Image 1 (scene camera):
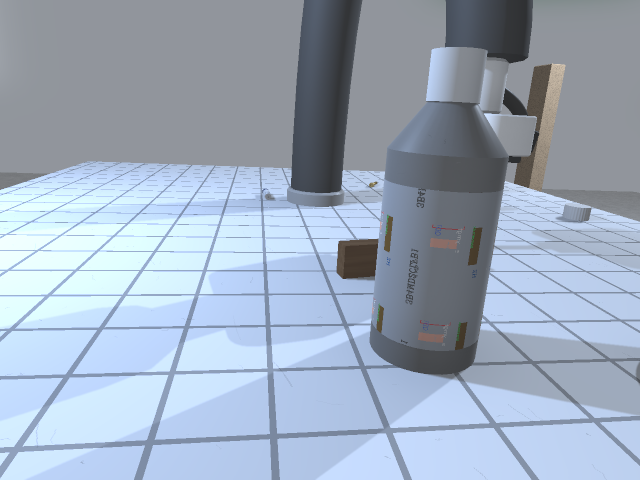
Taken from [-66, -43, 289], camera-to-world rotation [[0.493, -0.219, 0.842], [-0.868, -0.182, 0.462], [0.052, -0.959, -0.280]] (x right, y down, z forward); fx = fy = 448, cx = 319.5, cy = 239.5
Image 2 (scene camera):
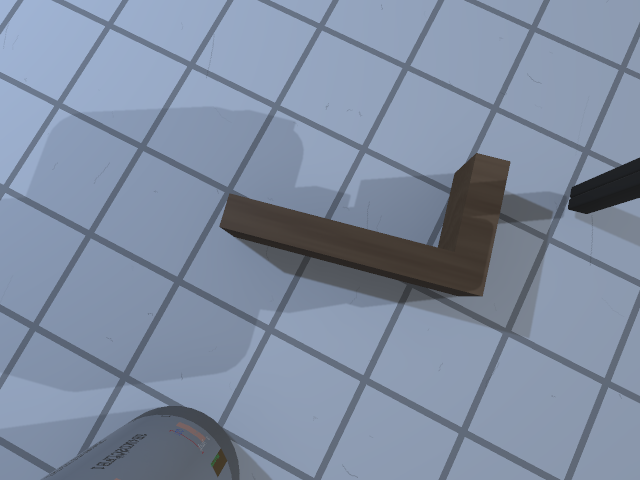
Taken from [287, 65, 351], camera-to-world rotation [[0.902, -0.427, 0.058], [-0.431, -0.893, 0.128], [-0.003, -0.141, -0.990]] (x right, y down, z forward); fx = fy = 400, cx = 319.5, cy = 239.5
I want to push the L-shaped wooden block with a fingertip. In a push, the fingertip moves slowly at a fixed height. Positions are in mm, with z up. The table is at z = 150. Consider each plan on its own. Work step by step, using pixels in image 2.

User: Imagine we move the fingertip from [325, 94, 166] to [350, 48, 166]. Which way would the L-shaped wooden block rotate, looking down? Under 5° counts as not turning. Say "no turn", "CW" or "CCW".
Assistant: Center of mass: [385, 238]
Path: [367, 204] to [459, 270]
Looking along the push, its line passes 8 mm left of the center of mass.
Pushing on the left turns it clockwise.
Answer: CW

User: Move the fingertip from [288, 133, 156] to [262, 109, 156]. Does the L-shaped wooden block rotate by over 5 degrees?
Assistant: Center of mass: [385, 238]
Path: [264, 171] to [236, 236]
Looking along the push, its line passes 67 mm right of the center of mass.
Pushing on the right turns it counterclockwise.
Answer: Yes.
